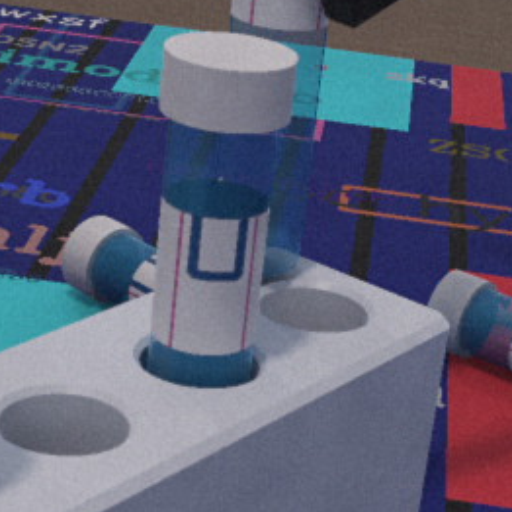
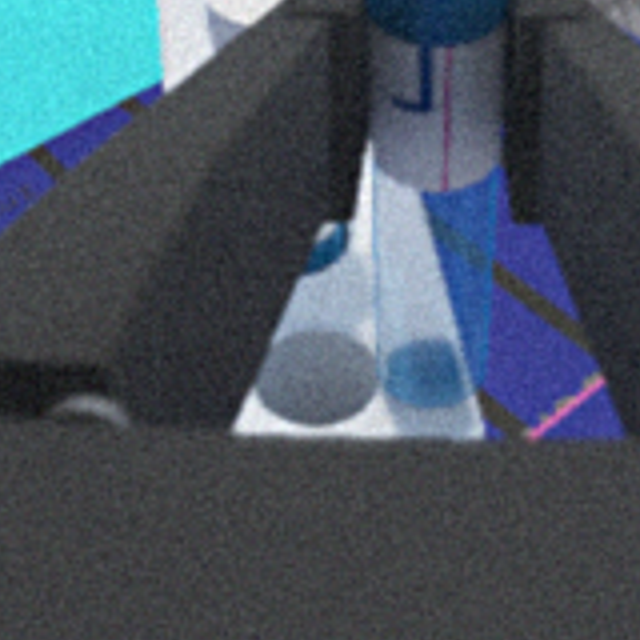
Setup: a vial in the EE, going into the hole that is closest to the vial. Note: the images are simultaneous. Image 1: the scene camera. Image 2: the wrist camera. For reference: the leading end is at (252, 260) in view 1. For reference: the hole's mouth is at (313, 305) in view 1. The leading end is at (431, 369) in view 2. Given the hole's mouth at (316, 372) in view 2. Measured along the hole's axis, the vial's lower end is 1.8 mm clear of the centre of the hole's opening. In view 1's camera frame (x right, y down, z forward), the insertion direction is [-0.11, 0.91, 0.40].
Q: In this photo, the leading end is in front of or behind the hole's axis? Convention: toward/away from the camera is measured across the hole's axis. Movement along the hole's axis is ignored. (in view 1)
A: Behind
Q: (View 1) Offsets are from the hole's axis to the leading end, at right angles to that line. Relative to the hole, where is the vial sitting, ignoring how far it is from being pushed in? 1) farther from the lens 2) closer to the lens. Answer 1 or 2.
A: 1
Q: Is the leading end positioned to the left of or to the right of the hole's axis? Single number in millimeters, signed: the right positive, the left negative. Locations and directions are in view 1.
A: -12.8
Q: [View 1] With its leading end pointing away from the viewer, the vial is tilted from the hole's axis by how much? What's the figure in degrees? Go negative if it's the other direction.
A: 0
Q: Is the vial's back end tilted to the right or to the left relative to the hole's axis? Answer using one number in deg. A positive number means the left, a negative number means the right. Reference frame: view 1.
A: 0
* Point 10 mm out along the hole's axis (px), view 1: (320, 256)
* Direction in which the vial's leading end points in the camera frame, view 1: [-0.11, 0.91, 0.40]
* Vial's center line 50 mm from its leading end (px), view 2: (435, 138)
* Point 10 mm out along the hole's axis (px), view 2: (313, 333)
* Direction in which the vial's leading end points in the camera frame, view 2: [0.00, 0.78, 0.63]
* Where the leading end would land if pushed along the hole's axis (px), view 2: (430, 375)
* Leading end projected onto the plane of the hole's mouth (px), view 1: (251, 268)
